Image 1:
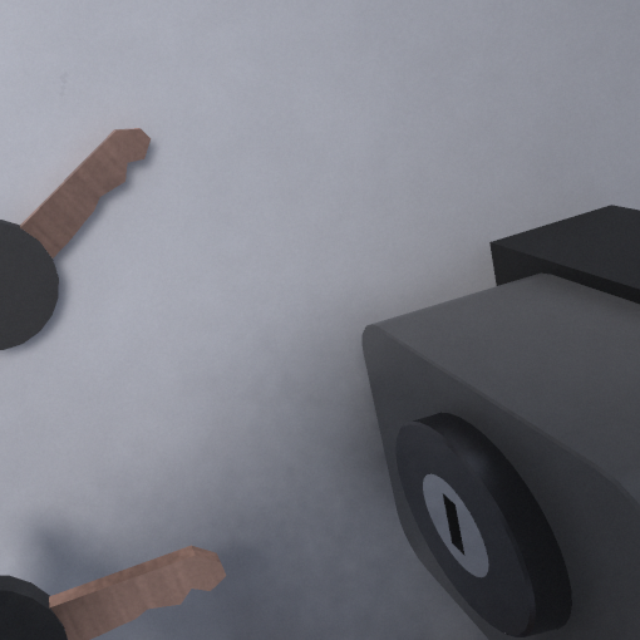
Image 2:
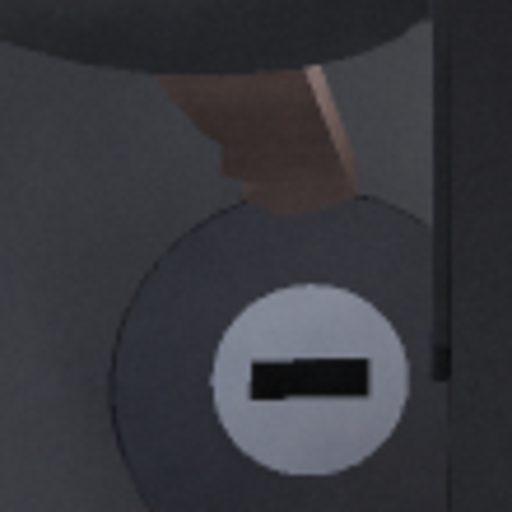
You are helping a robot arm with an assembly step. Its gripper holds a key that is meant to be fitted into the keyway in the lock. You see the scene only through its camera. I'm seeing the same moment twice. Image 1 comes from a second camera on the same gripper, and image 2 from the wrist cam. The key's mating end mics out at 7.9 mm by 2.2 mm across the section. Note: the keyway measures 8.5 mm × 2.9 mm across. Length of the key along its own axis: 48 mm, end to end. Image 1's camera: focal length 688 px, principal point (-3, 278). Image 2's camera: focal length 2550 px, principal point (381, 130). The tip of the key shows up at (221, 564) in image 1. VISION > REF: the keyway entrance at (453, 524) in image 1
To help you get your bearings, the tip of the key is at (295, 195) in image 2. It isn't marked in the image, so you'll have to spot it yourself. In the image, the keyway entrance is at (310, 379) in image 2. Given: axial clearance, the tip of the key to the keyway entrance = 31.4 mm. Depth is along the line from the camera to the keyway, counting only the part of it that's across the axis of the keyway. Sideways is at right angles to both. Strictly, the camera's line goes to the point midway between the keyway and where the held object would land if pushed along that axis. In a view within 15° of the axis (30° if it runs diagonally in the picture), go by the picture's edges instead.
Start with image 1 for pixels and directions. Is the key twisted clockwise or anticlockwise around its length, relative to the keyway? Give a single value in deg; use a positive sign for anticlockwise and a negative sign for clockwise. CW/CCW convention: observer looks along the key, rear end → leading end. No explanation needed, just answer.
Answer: -0.8

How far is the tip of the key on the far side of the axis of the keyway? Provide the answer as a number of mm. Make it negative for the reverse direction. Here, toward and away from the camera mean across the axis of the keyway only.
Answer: 2.3

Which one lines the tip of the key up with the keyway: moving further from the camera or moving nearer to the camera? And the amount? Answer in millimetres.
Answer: Nearer, 2.3 mm

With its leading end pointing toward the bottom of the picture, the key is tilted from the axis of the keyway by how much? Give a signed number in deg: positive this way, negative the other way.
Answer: -3.8

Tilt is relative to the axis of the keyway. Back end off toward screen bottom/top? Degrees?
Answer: Toward screen bottom, 3.8°

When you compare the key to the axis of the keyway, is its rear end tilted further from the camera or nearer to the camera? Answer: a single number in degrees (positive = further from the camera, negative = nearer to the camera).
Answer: 3.2

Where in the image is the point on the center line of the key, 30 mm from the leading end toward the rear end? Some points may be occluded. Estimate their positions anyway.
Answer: (32, 631)

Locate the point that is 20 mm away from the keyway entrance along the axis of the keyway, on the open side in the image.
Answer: (309, 563)

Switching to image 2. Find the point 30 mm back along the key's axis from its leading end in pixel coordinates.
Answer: (209, 8)

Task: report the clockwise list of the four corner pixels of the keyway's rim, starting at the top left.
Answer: (250, 360), (370, 359), (370, 398), (249, 399)

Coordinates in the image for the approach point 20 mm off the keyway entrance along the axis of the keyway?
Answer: (294, 304)

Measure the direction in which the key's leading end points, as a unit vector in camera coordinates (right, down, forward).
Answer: [0.11, 0.33, 0.94]

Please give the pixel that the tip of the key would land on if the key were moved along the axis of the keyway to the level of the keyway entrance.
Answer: (319, 330)

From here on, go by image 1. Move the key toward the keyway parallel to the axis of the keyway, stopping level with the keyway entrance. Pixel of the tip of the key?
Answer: (437, 505)

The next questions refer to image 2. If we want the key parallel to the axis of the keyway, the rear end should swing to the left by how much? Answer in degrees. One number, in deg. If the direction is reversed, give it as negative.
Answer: -5.0

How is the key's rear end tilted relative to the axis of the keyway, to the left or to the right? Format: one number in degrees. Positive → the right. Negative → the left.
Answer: -5.0
